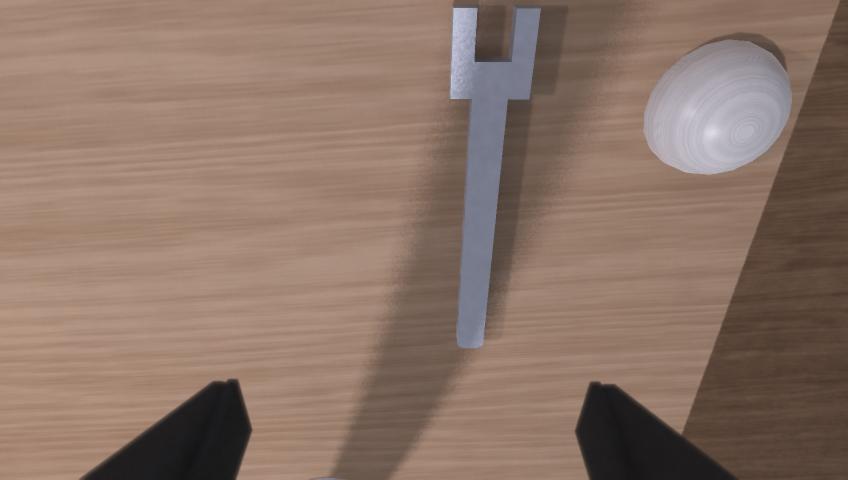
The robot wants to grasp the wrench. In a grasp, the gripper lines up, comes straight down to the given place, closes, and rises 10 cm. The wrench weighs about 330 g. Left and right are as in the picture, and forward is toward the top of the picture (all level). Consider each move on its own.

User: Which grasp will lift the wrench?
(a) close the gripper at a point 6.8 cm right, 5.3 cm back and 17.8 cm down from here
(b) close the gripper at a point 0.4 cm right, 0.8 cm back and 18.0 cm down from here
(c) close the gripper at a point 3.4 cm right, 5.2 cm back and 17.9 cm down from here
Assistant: (c)
